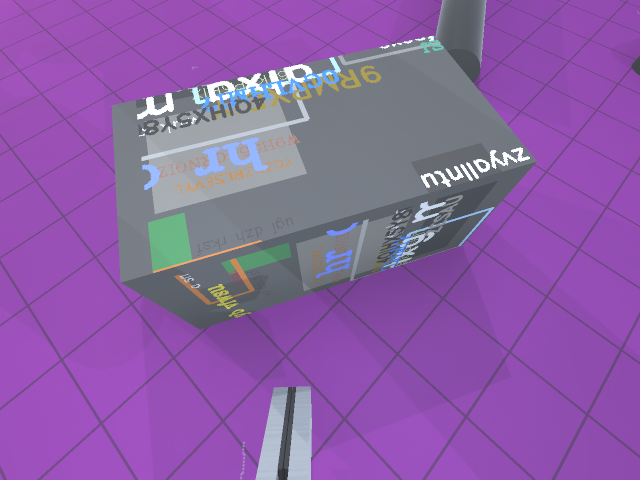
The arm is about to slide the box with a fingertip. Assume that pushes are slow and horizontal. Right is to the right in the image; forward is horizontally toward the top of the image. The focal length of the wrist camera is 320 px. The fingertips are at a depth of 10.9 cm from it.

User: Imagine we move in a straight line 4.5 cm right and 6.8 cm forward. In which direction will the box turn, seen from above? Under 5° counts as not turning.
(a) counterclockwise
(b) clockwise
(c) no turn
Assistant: a
